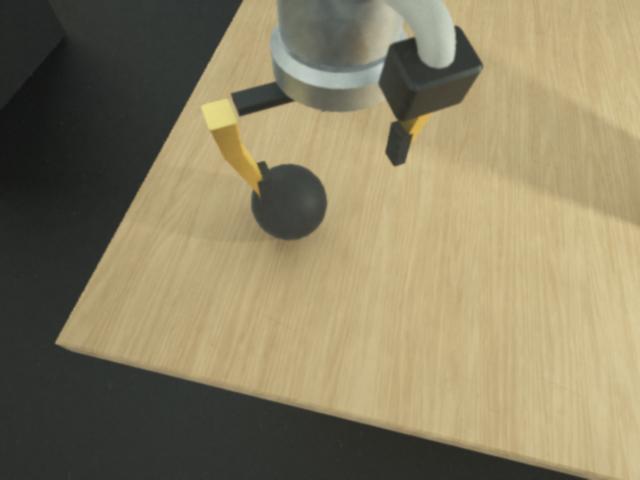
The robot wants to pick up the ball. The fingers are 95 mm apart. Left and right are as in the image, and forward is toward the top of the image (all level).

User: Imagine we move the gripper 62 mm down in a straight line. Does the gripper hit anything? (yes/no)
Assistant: yes
